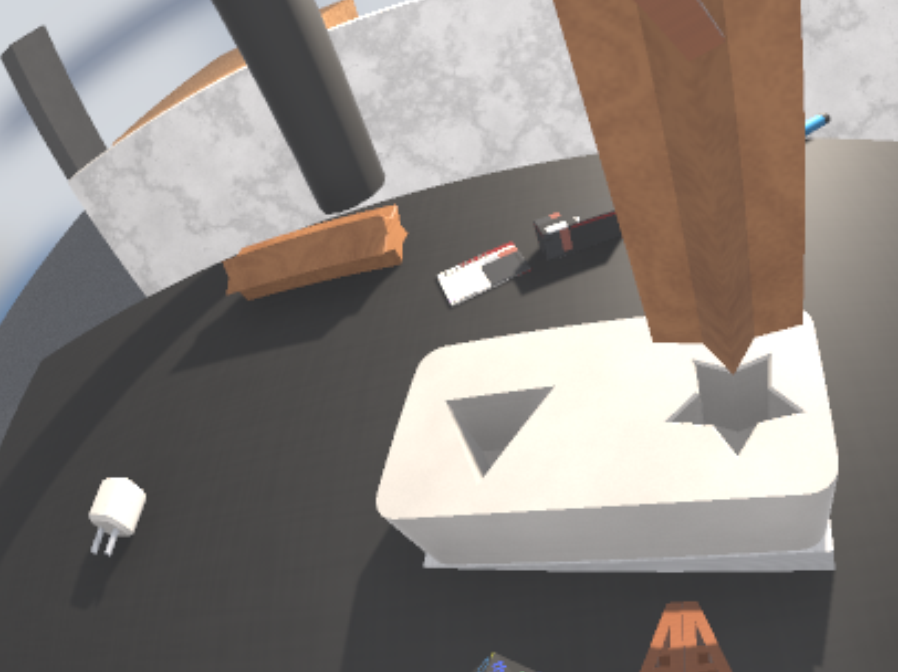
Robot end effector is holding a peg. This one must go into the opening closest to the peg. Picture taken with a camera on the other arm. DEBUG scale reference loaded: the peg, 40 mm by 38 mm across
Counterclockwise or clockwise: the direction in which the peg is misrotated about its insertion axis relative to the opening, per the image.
counterclockwise
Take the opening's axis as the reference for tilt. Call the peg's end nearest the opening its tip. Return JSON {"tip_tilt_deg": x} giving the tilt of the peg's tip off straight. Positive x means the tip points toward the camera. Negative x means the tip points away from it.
{"tip_tilt_deg": -3}
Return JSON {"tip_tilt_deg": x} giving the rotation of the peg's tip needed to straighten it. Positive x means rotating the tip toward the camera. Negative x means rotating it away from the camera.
{"tip_tilt_deg": 3}
